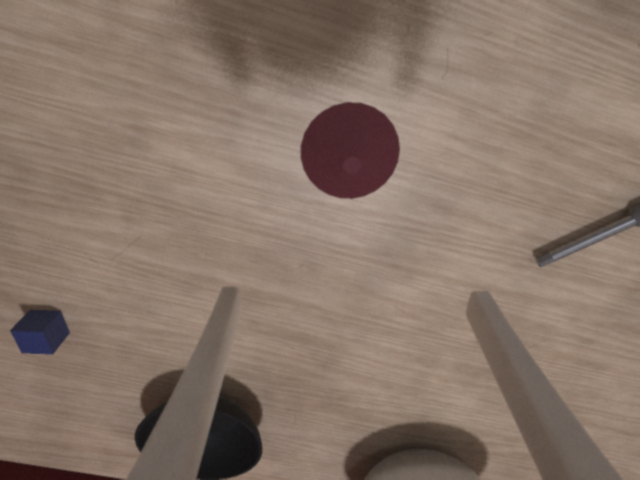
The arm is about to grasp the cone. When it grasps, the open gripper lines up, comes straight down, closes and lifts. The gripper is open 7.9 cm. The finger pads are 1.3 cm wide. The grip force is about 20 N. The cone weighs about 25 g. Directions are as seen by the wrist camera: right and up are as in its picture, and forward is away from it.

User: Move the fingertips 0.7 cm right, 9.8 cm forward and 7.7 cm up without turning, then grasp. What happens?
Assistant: It slips out of the fingers as they lift.

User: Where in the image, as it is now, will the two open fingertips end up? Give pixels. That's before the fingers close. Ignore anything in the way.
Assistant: (285, 145) and (417, 148)

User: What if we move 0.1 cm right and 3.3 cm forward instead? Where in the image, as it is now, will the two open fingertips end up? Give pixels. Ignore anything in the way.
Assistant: (257, 286) and (440, 290)

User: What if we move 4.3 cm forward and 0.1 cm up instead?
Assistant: (260, 281) and (432, 284)

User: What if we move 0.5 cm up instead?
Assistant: (240, 284) and (468, 288)

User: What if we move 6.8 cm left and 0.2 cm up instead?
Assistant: (43, 292) and (271, 296)

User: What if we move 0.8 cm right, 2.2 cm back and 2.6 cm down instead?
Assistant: (250, 398) and (524, 403)

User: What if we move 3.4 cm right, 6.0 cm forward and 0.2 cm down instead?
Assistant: (333, 284) and (490, 286)

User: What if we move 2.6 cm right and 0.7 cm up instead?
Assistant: (316, 277) and (543, 280)
